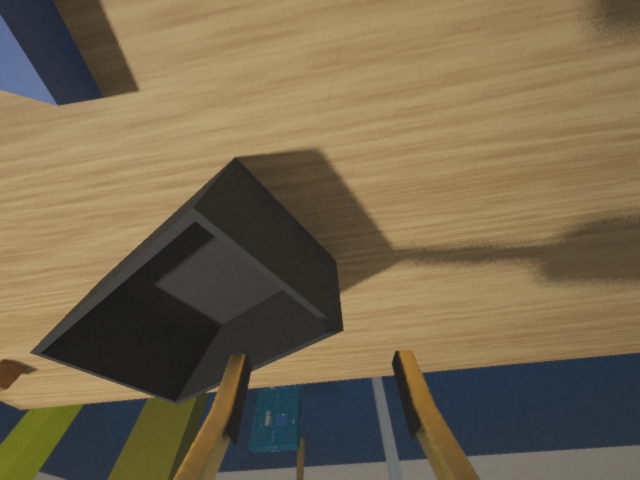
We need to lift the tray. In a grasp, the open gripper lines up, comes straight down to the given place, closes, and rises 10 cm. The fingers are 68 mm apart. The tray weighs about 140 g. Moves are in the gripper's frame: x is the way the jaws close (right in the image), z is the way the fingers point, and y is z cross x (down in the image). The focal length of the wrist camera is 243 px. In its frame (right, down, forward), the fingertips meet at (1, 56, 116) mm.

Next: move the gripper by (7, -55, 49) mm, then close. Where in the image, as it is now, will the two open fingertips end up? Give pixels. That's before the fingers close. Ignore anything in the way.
(264, 207) and (399, 204)

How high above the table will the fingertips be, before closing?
28 mm

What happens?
A finger hits the tray on the way in.
